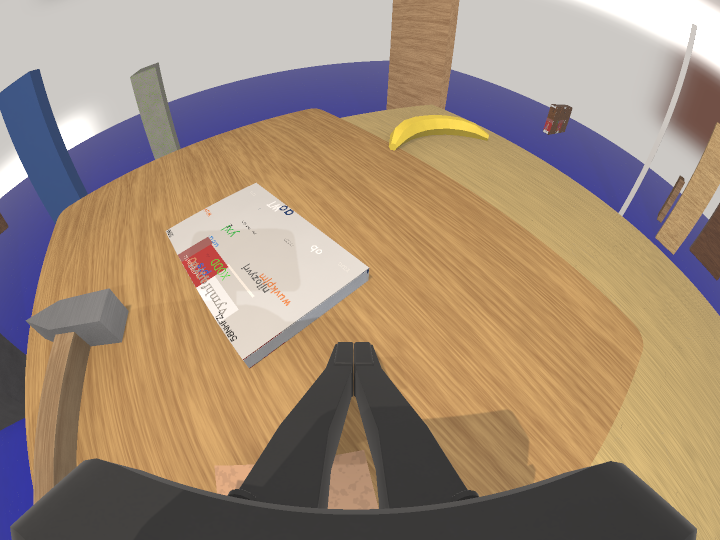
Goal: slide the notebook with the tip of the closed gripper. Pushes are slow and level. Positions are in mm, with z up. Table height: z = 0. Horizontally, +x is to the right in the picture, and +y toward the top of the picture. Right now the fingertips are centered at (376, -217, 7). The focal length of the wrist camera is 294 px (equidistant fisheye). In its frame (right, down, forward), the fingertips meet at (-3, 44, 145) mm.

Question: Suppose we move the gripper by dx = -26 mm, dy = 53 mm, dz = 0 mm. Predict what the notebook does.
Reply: It slides, and turns counterclockwise by about 10° (seen from above).

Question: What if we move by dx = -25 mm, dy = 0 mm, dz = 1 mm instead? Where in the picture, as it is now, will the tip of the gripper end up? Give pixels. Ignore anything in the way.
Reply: (305, 355)

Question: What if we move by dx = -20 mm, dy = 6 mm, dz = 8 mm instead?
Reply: (314, 337)

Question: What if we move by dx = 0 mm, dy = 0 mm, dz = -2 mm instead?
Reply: (353, 358)

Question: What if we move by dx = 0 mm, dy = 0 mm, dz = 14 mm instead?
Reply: (353, 344)

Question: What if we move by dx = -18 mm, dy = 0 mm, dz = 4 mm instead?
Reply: (317, 352)

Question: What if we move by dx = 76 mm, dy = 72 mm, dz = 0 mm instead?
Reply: (465, 258)
